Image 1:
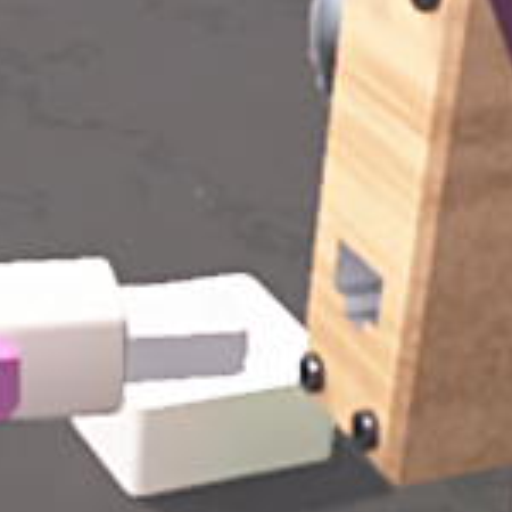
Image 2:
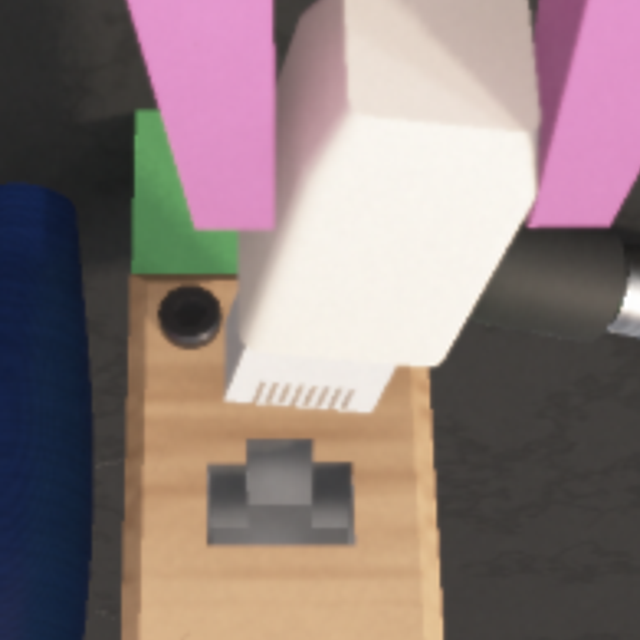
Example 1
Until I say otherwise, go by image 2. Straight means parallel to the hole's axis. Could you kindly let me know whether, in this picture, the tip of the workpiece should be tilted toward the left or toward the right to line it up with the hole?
The tip should be tilted toward the right.

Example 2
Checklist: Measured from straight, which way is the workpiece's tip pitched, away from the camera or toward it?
The tip is pitched 2° toward the camera.

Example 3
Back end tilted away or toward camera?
away

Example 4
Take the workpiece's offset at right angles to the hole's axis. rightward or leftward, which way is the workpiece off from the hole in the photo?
rightward

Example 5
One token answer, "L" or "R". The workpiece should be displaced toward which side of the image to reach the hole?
L

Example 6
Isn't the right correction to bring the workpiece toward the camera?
Yes

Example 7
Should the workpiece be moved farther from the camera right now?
No
